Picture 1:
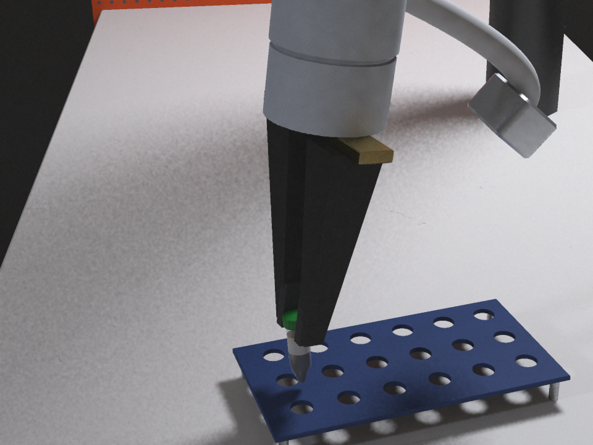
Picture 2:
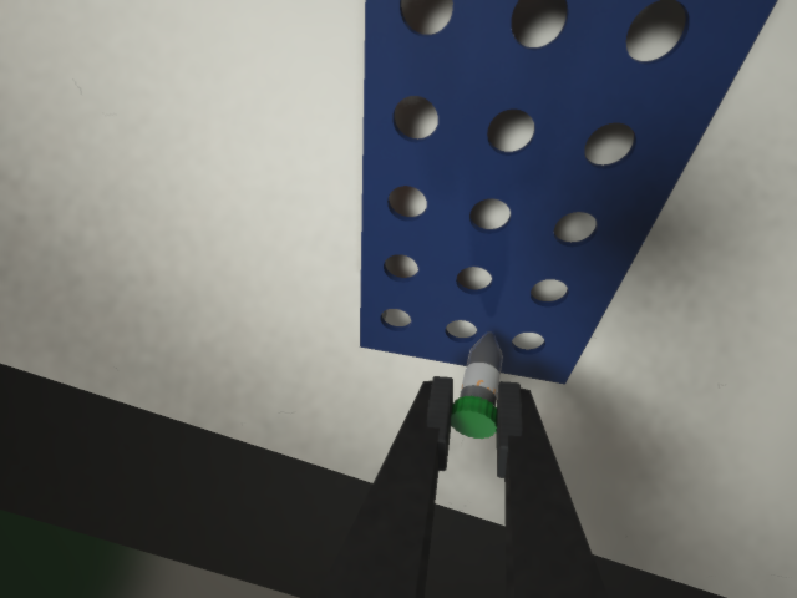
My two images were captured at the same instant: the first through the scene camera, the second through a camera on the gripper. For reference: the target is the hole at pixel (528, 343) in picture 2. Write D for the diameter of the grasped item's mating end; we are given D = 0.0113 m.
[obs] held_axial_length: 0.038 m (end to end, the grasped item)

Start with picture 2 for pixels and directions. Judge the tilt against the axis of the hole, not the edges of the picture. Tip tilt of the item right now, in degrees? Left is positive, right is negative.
-7°

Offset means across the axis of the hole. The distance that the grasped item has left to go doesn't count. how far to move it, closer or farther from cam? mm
farther, 9 mm

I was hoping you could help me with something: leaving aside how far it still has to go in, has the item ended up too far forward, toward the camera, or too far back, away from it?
forward

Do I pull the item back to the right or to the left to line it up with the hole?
right

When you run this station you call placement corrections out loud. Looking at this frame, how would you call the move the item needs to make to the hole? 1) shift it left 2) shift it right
2

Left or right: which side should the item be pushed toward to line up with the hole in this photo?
right
